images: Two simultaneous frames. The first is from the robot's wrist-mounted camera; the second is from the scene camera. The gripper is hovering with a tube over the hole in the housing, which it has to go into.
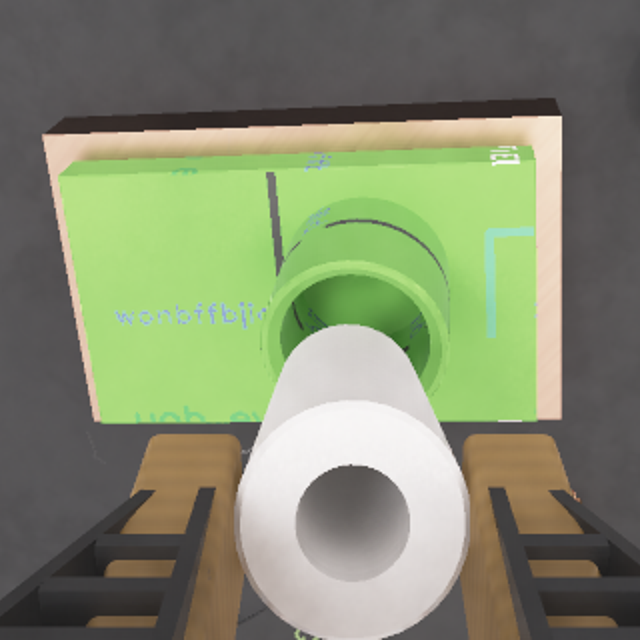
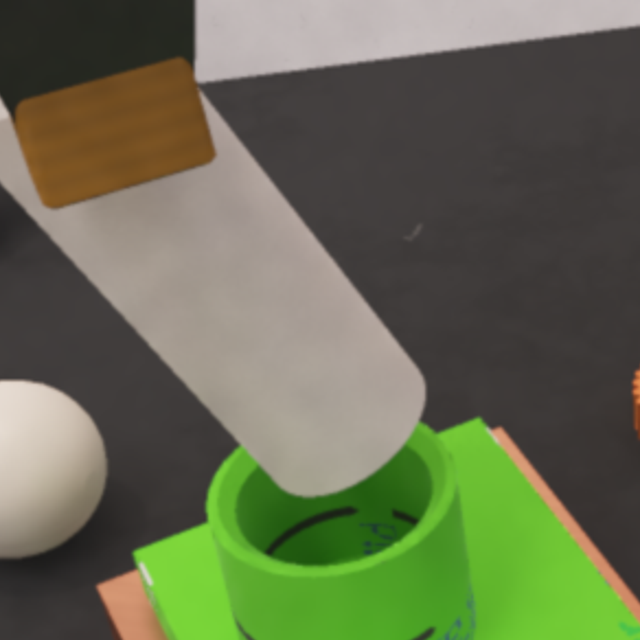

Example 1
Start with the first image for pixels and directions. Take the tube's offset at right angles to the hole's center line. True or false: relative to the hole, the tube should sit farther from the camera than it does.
False
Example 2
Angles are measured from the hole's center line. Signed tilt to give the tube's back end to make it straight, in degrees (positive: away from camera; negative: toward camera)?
+23°
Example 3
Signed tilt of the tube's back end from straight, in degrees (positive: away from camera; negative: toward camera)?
-23°
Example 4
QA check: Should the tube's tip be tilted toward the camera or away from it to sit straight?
The tip should be tilted 23° toward the camera.
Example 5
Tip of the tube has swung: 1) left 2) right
1
